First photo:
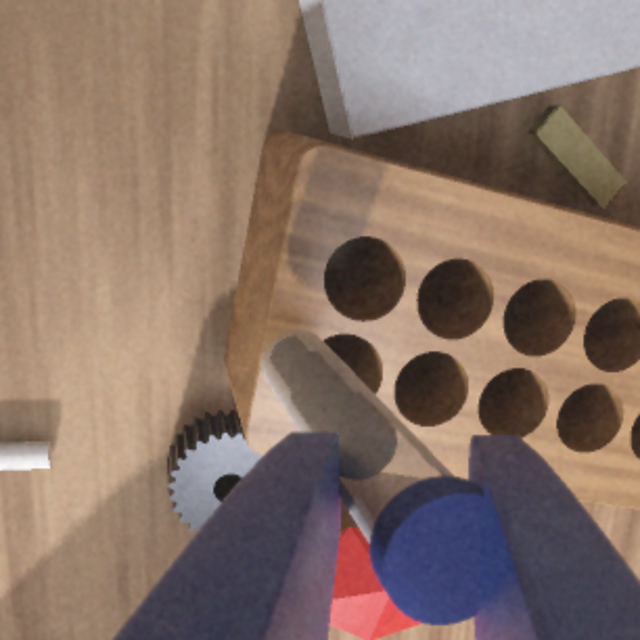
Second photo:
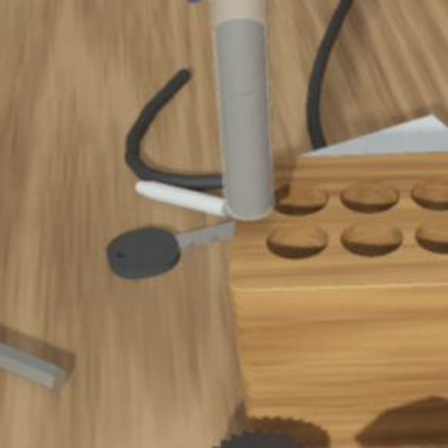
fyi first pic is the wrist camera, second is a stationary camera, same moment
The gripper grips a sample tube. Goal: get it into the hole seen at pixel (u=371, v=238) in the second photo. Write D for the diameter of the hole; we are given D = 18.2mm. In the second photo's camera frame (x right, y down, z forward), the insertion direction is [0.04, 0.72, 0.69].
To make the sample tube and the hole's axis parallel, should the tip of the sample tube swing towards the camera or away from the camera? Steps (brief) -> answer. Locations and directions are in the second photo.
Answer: If it were straight, the sample tube would be seen about 56° from end-on
It's seen about 58° from end-on
Its tail end leans 58 - 56 = 2° away from the camera, so its tip points towards the camera
Answer: away
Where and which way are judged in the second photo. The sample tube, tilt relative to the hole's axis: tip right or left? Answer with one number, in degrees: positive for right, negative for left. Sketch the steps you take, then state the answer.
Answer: Tip at (250, 208)
50 mm back along its center line: (240, 36)
If it were straight, that would be at (230, 39)
The difference has a component of 9.6 px right
At about 4.0 px/mm, that's 9.6 / 4.0 = 2.4 mm
Its tail end leans asin(2.4 / 50) = 3° that way, so its tip points left
Answer: -3
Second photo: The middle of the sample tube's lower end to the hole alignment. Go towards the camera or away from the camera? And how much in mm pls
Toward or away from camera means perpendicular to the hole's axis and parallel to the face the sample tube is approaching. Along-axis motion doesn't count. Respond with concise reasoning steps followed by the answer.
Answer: The second photo: tip at (250, 208), hole at (371, 238)
The first photo: tip at (295, 362), hole at (431, 389)
Let g be the gap along the axis, d the offset away from the second photo's camera, and s the offset to the right in the second photo
s ≈ -34.0 mm
In the second photo it looks 9.0 mm out along the axis: 0.81 g + 0.58 d + 0.04 s = 9.0
In the first photo it looks -23.6 mm out along the axis: 0.4 g - 0.55 d + 0.73 s = -23.6
Solving: g = 9.5 mm, d = 4.7 mm
Answer: 4.7 mm towards
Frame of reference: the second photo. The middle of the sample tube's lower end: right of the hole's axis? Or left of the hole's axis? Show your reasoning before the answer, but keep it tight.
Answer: Tip at (250, 208), hole at (371, 238)
Gap along the axis ≈ 9.4 mm
Pushed straight in, it lands at (253, 236)
Its miss has a component of 118.3 px left
Scale that way ≈ 3.48 px/mm
Offset = 118.3 / 3.48 = 34.0 mm
Answer: left
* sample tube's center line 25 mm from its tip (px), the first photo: (322, 395)
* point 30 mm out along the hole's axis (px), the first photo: (472, 433)
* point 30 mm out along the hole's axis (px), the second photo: (370, 145)
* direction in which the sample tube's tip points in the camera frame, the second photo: [0.00, 0.75, 0.67]
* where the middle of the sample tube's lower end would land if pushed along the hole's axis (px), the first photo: (289, 350)
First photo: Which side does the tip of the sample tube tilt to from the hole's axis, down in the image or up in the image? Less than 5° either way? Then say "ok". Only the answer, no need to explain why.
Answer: ok
